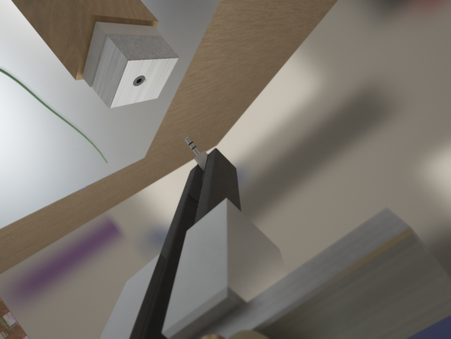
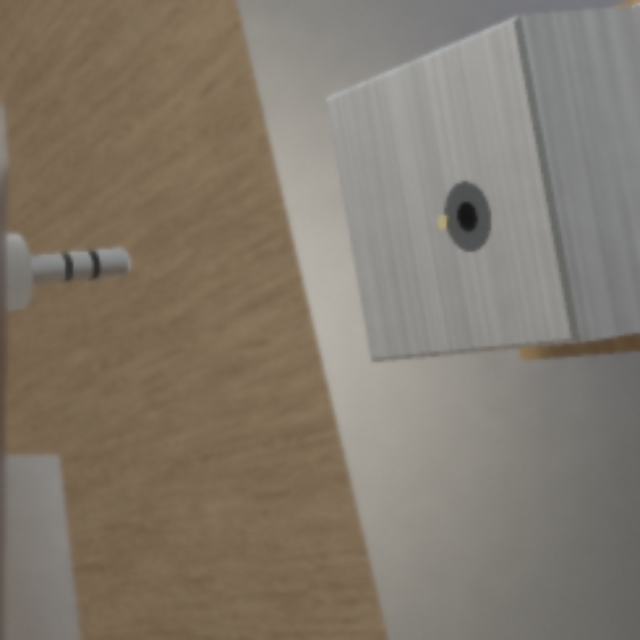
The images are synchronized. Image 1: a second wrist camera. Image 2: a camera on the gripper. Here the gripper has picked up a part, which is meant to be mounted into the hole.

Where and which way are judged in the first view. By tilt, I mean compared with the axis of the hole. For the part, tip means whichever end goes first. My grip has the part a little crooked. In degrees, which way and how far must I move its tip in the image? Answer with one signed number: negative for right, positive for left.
2°
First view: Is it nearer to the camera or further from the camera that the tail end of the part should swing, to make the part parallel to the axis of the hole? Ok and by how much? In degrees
0°
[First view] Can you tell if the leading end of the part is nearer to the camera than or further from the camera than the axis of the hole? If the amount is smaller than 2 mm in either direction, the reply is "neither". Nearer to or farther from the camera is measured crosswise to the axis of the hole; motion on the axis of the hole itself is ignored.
neither
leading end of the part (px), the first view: [186, 138]
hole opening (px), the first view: [139, 80]
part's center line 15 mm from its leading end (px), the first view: [200, 156]
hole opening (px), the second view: [467, 216]
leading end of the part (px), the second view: [125, 262]
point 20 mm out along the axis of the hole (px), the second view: [338, 233]
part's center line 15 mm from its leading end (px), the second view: [10, 272]
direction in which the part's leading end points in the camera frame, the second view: [0.94, -0.08, 0.34]
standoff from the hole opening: 50.1 mm
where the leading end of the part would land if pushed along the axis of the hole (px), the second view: [468, 217]
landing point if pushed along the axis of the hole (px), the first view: [139, 80]
